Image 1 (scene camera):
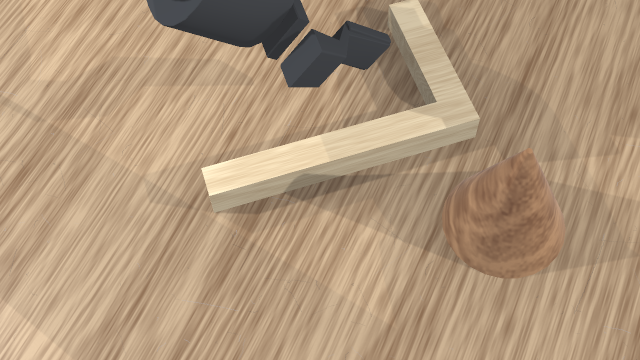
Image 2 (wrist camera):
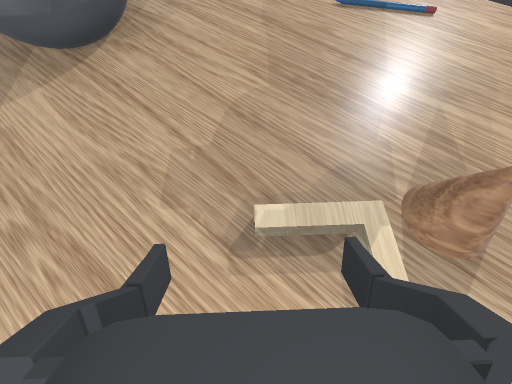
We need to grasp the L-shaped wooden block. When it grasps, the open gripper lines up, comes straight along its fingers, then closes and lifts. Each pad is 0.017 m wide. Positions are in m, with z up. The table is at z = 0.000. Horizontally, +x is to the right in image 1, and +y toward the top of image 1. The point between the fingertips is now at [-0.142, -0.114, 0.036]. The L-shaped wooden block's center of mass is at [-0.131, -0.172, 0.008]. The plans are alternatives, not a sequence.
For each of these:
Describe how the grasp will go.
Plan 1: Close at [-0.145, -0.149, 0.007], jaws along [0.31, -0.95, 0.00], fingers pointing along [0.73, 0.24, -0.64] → A finger hits the L-shaped wooden block on the way in.
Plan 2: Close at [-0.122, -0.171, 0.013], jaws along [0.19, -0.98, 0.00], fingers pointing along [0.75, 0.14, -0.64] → It's held firmly, and lifts cleanly.
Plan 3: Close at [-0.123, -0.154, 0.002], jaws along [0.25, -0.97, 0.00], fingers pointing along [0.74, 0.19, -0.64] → A finger hits the table on the way in.
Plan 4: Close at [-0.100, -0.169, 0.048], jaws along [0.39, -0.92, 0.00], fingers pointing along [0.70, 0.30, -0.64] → The fingers miss it, and close on air.
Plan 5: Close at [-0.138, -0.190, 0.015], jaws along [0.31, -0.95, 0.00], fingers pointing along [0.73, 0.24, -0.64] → It's held firmly, and lifts cleanly.
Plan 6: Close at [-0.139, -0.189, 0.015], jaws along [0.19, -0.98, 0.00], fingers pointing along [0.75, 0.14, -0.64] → It's held firmly, and lifts cleanly.
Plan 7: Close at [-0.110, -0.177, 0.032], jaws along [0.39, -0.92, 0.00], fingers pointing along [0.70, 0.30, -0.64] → The fingers miss it, and close on air.
